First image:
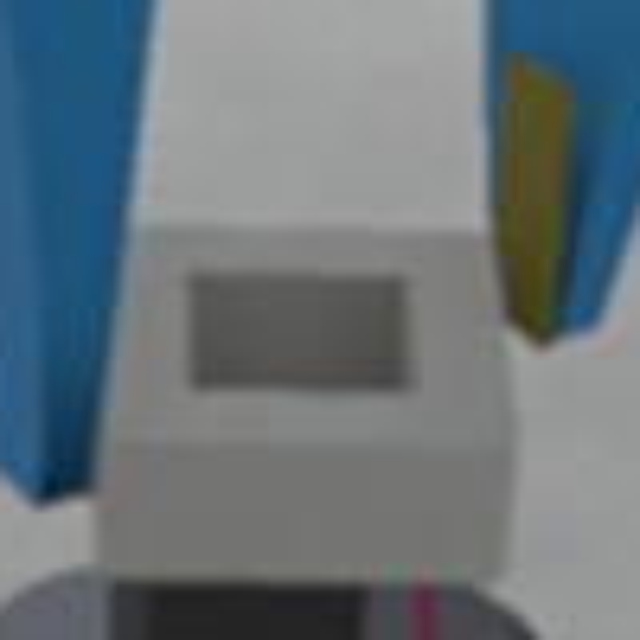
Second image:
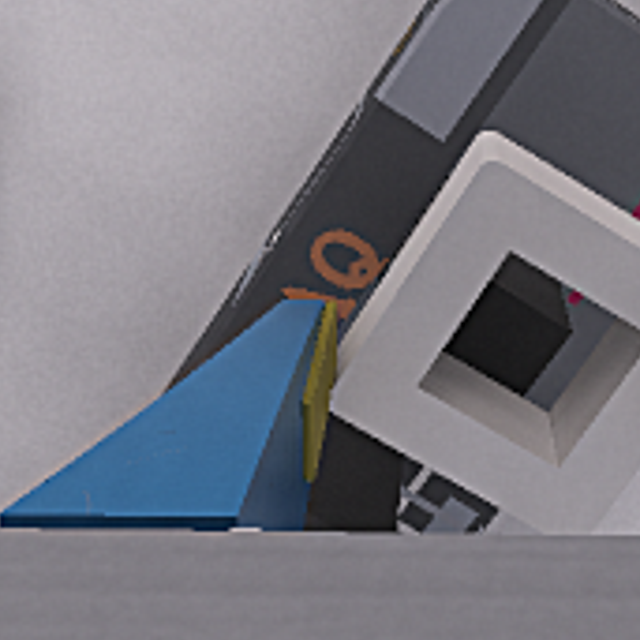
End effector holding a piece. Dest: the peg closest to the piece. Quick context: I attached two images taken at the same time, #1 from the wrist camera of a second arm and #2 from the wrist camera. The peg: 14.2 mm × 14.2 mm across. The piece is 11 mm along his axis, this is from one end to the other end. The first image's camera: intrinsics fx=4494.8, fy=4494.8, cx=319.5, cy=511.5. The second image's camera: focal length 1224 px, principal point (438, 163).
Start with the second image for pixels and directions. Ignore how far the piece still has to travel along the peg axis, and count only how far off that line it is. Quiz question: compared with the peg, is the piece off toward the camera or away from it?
Toward it
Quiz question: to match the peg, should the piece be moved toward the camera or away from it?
Away from it
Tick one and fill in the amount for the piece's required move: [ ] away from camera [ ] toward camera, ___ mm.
Away from camera, 3.1 mm
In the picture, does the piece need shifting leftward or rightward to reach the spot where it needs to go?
It needs shifting leftward.
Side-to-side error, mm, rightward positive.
5.9 mm
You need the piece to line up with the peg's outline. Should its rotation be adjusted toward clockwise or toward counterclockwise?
It should be adjusted toward clockwise.
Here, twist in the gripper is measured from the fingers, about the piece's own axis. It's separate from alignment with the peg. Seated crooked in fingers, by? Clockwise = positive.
+32°
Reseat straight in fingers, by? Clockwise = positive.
-32°
